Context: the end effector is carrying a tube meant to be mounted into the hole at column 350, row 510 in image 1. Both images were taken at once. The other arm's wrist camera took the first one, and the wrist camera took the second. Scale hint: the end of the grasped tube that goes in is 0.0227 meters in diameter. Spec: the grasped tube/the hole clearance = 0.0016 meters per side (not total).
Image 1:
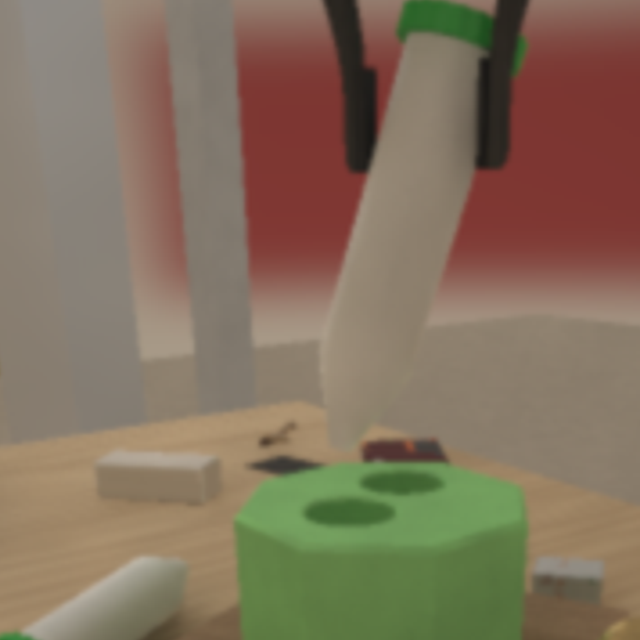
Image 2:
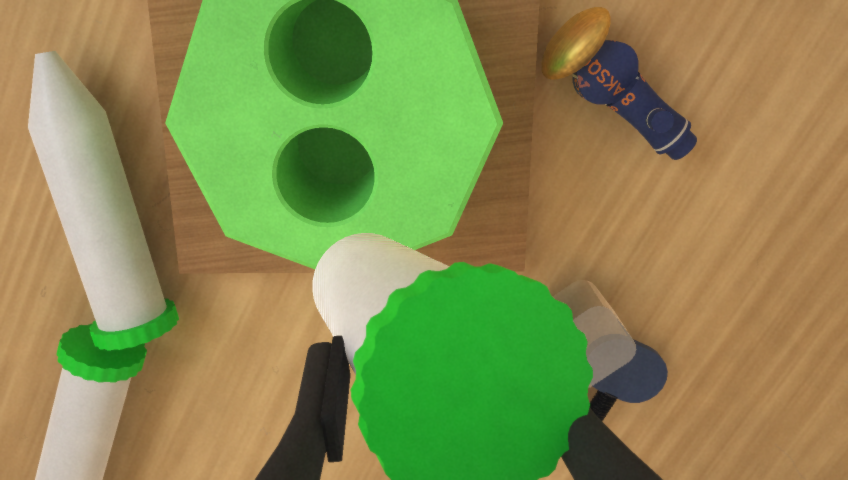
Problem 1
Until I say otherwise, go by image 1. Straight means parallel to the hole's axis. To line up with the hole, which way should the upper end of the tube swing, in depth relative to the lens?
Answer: Toward the lens
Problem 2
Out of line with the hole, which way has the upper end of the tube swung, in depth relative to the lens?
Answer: Away from the lens
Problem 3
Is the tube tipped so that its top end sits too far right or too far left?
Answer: right
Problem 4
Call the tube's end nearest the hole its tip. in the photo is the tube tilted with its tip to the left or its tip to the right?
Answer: left
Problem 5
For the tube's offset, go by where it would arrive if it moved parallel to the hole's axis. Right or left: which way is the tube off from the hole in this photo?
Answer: It's off to the left.
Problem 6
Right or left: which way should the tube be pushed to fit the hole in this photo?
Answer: It should be pushed to the right.
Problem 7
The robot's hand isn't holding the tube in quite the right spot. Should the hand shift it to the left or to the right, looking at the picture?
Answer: It should shift it to the right.
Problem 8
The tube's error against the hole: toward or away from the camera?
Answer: Toward
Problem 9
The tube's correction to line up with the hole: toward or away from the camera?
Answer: Away
